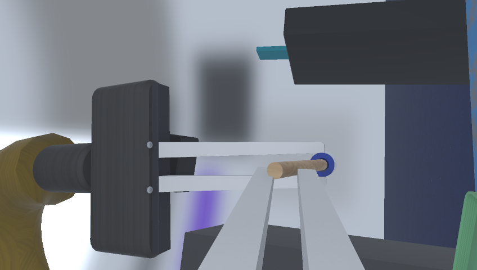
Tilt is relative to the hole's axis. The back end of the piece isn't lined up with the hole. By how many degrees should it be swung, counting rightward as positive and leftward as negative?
+11°

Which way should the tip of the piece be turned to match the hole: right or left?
Left

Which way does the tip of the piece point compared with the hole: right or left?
Right
